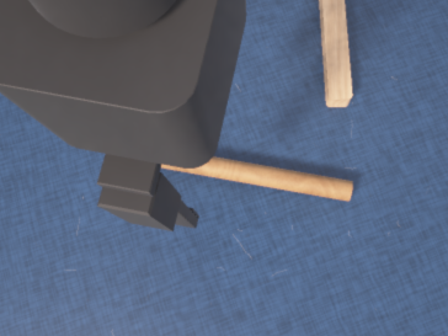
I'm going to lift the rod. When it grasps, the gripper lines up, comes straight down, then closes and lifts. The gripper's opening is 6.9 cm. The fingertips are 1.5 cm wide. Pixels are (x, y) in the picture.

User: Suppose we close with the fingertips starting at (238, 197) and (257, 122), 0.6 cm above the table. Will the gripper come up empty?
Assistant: No.
